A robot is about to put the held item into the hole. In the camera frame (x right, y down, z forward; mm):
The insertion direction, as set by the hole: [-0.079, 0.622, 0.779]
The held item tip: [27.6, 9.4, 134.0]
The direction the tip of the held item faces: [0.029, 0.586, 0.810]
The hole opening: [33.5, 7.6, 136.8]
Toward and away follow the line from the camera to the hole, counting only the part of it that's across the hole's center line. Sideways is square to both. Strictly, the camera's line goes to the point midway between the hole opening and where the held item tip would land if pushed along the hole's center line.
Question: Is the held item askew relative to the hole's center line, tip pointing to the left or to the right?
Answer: right
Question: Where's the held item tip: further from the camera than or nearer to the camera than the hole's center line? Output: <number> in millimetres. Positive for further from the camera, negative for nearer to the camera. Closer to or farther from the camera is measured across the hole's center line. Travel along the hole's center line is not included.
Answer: -6
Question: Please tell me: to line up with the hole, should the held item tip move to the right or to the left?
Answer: right
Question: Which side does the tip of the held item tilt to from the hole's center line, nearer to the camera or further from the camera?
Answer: further
